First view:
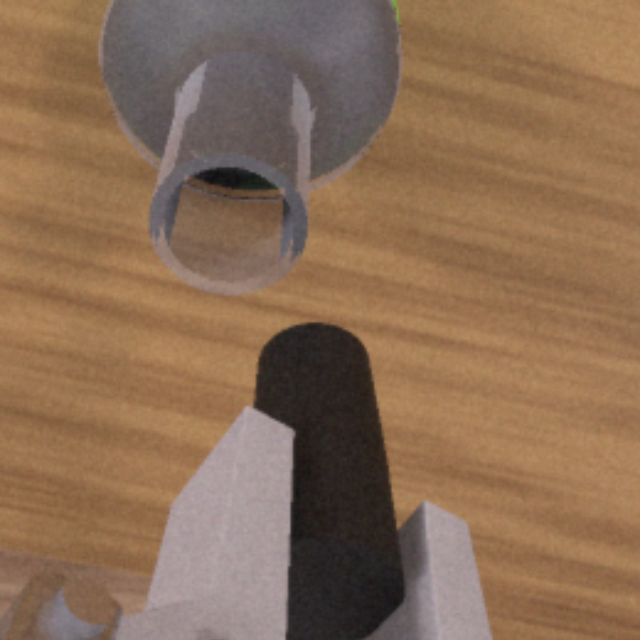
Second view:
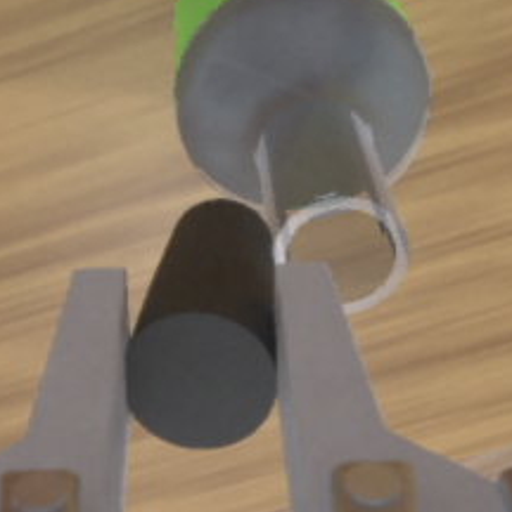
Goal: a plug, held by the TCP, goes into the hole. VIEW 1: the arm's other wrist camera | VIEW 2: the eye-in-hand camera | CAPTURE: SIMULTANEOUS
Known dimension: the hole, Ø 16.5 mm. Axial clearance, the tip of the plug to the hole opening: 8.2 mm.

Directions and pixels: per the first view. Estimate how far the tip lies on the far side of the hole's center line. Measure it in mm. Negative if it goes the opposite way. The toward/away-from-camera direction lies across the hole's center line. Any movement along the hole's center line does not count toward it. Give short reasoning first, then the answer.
The first view: tip at (313, 366), hole at (228, 226)
The second view: tip at (222, 245), hole at (340, 257)
Let g be the gap along the axis, d the offset away from the first view's camera, and s the offset to the right in the first view
s ≈ 12.1 mm
In the first view it looks 16.1 mm out along the axis: 0.46 g + 0.88 d - 0.07 s = 16.1
In the second view it looks -5.3 mm out along the axis: 0.52 g - 0.82 d + 0.22 s = -5.3
Solving: g = 8.3 mm, d = 14.9 mm
Answer: +14.9

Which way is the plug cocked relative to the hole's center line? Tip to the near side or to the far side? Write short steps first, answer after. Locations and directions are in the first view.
Tip at (313, 366)
30 mm back along its center line: (321, 549)
If it were straight, that would be at (311, 522)
The difference has a component of 28.9 px to the far side
At about 7.33 px/mm, that's 28.9 / 7.33 = 3.9 mm
Its tail end leans asin(3.9 / 30) = 7° that way, so its tip points to the near side
Answer: near side

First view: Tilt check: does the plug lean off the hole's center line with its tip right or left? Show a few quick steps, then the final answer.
Tip at (313, 366)
30 mm back along its center line: (321, 549)
If it were straight, that would be at (311, 522)
The difference has a component of 12.3 px right
At about 9.3 px/mm, that's 12.3 / 9.3 = 1.3 mm
Its tail end leans asin(1.3 / 30) = 2° that way, so its tip points left
Answer: left
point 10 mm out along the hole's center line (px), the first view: (223, 264)
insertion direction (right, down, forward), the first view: [-0.01, -0.44, 0.90]
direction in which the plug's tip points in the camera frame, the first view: [-0.05, -0.56, 0.83]
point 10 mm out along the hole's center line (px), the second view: (349, 293)
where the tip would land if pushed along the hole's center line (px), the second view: (220, 217)
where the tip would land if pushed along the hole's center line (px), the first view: (314, 331)
